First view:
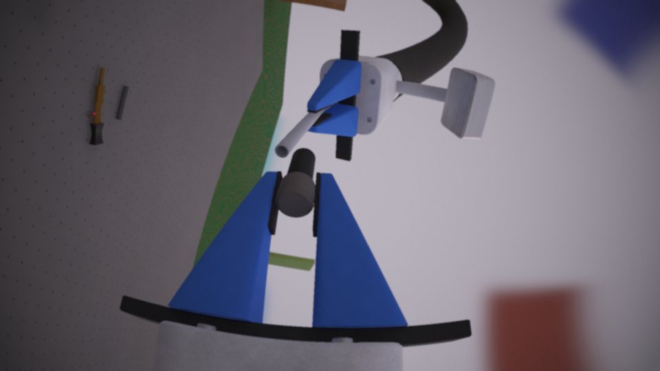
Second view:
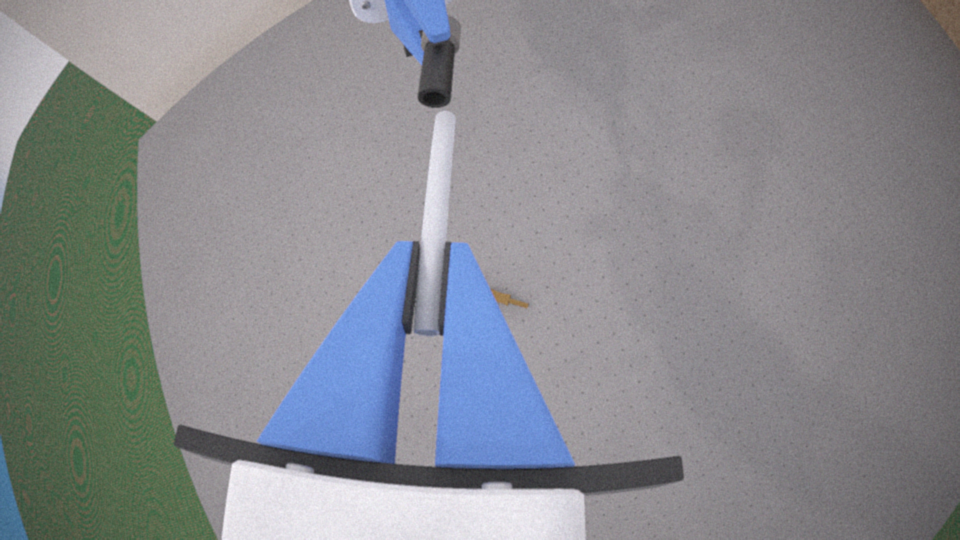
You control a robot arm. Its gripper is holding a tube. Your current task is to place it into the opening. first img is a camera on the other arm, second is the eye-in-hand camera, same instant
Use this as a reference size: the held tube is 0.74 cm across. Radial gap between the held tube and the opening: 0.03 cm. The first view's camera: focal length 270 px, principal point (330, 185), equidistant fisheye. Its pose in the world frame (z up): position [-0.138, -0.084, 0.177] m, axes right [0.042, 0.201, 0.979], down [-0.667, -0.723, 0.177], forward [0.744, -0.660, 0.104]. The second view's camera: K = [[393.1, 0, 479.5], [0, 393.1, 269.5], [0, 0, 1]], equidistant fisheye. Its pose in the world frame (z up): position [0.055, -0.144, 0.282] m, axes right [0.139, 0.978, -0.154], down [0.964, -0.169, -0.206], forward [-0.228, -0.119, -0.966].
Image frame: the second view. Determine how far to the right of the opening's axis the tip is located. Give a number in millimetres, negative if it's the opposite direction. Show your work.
Tip at (445, 118), opening at (434, 98)
Gap along the axis ≈ 0.9 mm
Pushed straight in, it lands at (445, 116)
Its miss has a component of 13.2 px to the right
Scale that way ≈ 2.82 px/mm
Offset = 13.2 / 2.82 = 4.7 mm
=> 4.7
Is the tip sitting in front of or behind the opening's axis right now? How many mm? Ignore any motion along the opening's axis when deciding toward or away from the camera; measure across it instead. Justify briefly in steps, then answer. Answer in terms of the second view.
The second view: tip at (445, 118), opening at (434, 98)
The first view: tip at (281, 151), opening at (303, 158)
Let g be the gap along the axis, d the offset away from the second view's camera, and s the offset to the right in the second view
s ≈ 4.7 mm
In the second view it looks 6.9 mm out along the axis: 0.8 g + 0.6 d - 0.01 s = 6.9
In the first view it looks -11.5 mm across the axis (right is positive): -0.95 d - 0.32 s = -11.5
Solving: g = 0.8 mm, d = 10.5 mm
=> 10.5 mm behind
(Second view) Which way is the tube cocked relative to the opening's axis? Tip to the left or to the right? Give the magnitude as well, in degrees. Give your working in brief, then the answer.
Tip at (445, 118)
50 mm back along its center line: (433, 238)
If it were straight, that would be at (436, 249)
The difference has a component of 3.7 px to the left
At about 3.24 px/mm, that's 3.7 / 3.24 = 1.1 mm
Its tail end leans asin(1.1 / 50) = 1° that way, so its tip points to the right
=> 1 degree right
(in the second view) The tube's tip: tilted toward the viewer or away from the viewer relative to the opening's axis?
Away
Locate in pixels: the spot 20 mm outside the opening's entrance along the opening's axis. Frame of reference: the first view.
(307, 142)
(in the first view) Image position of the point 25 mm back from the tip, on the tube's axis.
(297, 133)
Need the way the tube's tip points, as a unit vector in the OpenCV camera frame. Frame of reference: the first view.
[-0.21, 0.52, -0.83]
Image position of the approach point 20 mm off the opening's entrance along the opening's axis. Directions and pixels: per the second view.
(429, 147)
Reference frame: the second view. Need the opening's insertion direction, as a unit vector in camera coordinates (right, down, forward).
[0.03, -0.98, 0.21]
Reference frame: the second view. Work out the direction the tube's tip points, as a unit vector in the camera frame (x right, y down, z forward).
[0.02, -0.92, 0.40]
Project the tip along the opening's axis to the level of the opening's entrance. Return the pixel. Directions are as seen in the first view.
(281, 151)
